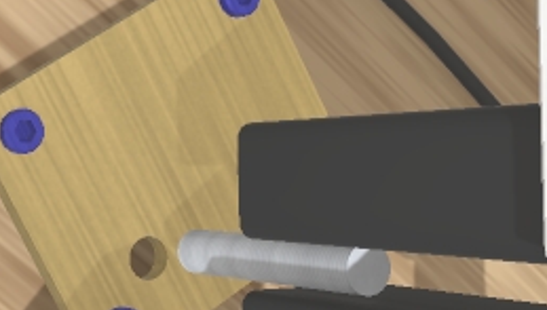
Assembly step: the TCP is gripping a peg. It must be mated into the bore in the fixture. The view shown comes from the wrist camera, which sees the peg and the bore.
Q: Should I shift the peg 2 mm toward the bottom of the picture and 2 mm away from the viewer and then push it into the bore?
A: Not yet. That move goes the wrong way. Shift the peg 2 mm toward the bottom of the picture and 2 mm toward the viewer. Then slide it straight in.
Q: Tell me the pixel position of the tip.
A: [196, 251]
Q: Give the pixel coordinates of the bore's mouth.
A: [148, 258]
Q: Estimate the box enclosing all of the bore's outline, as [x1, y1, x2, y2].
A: [129, 236, 167, 280]
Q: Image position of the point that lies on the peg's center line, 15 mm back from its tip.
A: [276, 259]
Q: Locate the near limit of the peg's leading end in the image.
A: [177, 249]
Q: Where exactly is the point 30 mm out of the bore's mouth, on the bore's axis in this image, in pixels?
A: [306, 278]
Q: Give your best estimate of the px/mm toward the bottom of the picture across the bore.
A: 7.3
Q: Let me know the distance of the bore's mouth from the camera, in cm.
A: 15.3 cm
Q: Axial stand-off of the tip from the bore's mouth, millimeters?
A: 8 mm
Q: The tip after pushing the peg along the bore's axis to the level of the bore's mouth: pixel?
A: [161, 247]
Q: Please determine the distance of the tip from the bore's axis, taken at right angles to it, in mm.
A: 2
